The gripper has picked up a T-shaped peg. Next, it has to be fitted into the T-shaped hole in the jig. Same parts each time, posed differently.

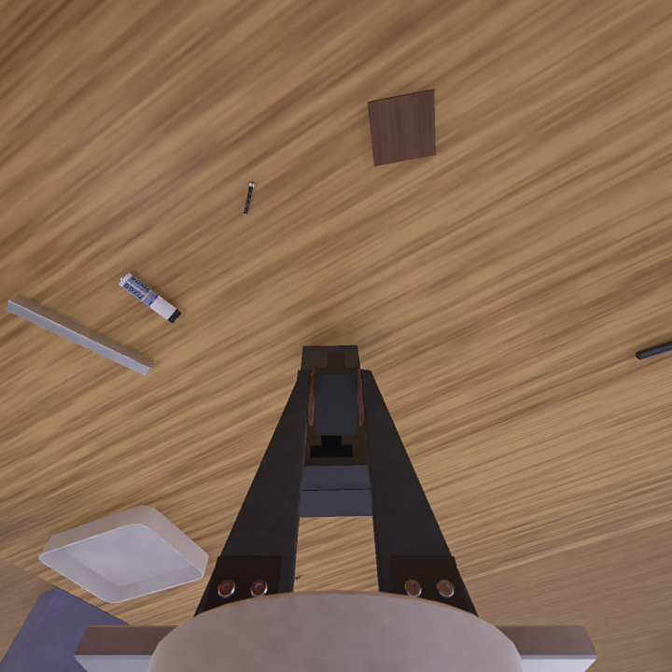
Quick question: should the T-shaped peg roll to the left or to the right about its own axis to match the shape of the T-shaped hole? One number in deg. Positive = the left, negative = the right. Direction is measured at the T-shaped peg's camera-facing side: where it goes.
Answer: -1
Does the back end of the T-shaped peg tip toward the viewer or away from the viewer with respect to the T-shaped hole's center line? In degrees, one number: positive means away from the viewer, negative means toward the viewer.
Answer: +4

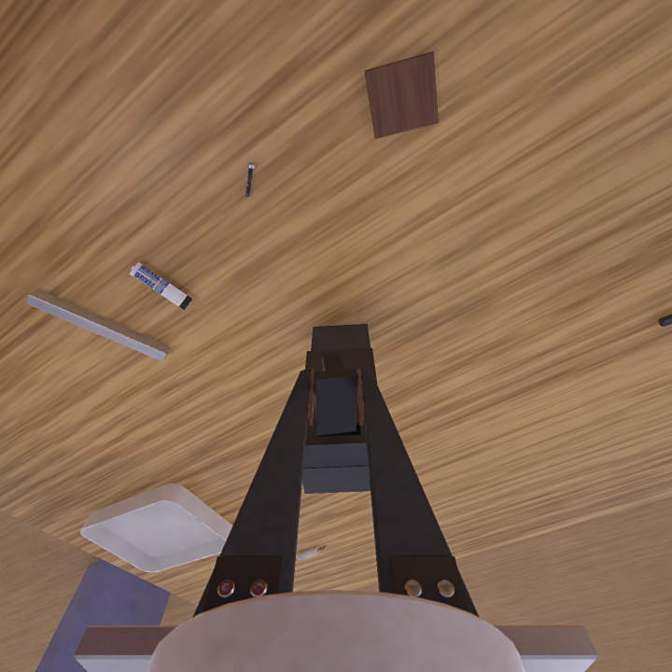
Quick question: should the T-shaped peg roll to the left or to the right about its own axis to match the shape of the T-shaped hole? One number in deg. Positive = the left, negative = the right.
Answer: +9
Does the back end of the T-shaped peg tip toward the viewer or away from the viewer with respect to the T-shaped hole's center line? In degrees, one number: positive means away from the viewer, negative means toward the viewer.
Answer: +2

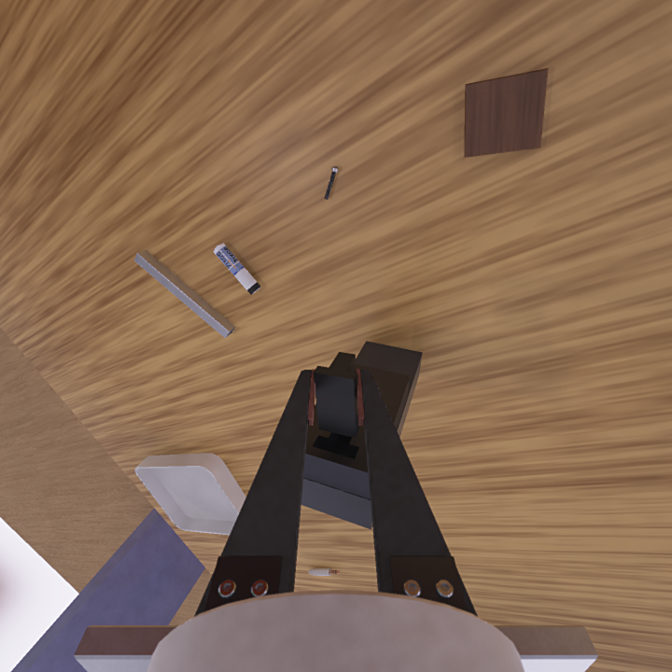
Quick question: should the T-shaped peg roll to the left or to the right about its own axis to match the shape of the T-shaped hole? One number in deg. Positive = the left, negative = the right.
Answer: 0
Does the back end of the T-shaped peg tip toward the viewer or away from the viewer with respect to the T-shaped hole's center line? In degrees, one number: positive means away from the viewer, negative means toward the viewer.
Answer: +1

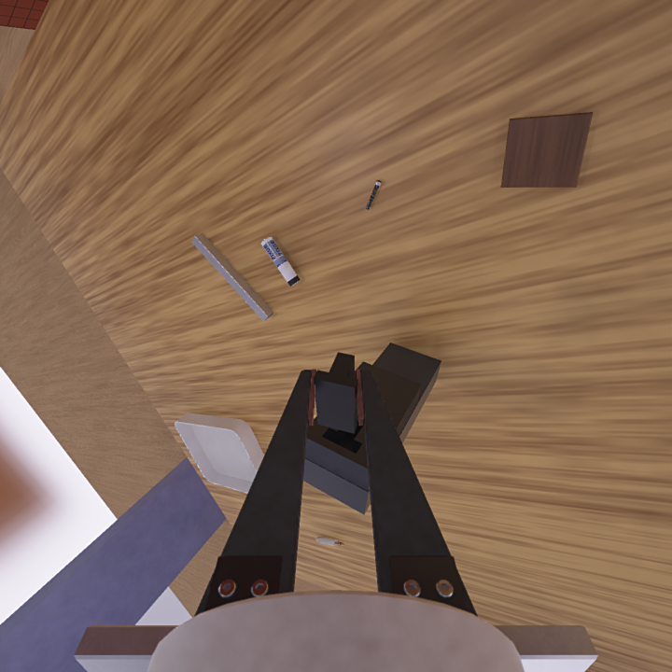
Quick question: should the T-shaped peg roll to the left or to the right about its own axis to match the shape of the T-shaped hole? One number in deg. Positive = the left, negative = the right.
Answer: +12
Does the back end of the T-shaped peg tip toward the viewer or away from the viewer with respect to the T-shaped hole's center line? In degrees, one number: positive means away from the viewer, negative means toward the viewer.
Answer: -8

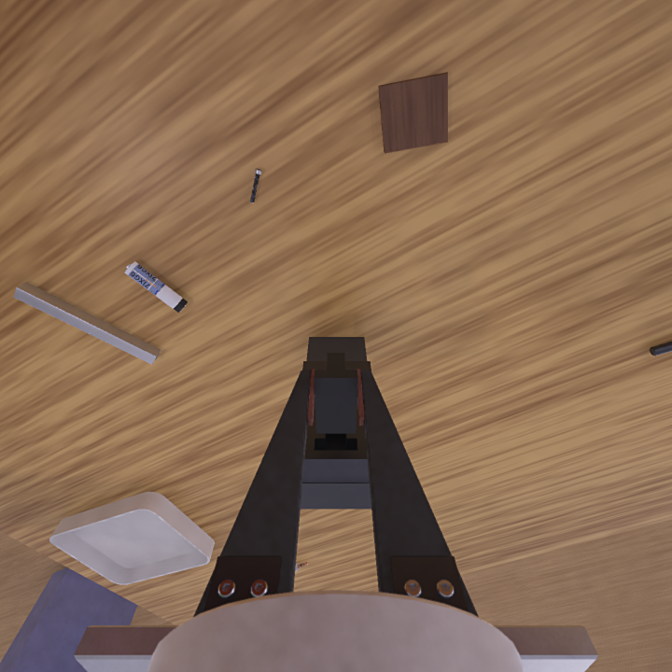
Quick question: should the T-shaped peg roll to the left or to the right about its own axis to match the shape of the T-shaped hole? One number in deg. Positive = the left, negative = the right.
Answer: 0
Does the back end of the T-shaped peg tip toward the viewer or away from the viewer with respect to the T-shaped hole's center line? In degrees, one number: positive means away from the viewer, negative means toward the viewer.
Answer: 0

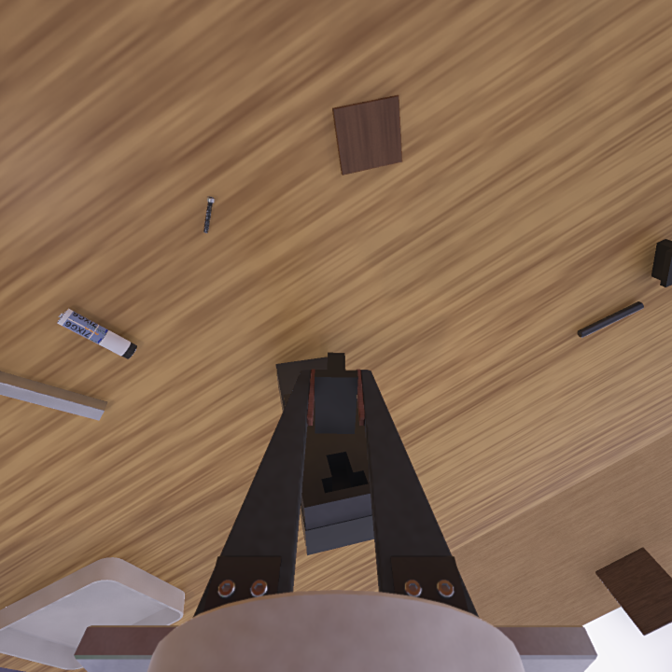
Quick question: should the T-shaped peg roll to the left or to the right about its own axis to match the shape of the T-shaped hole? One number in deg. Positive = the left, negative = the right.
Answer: -14
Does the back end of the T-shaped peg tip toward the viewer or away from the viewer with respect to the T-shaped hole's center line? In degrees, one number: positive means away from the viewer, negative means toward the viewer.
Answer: +1

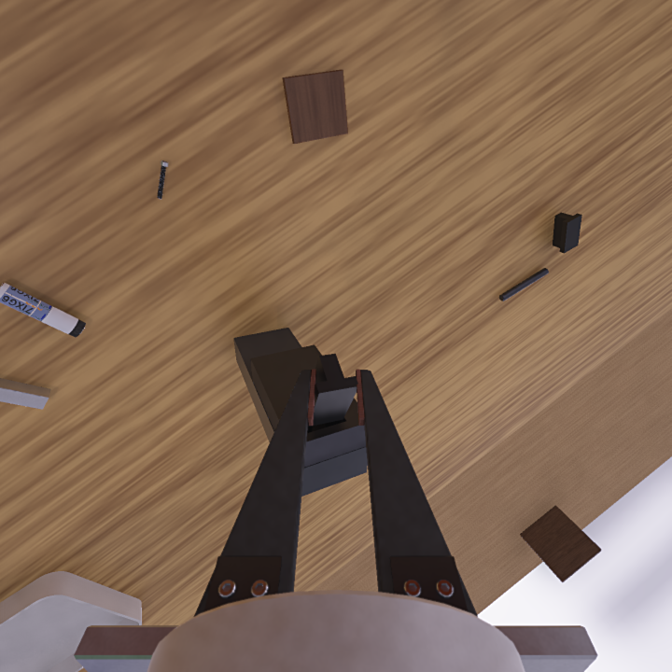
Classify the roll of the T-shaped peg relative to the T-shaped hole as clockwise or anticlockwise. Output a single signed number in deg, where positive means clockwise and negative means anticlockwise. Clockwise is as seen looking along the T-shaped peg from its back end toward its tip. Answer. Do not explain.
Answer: +5
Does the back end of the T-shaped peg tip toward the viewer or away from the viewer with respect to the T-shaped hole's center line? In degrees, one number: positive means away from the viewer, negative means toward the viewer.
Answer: -20
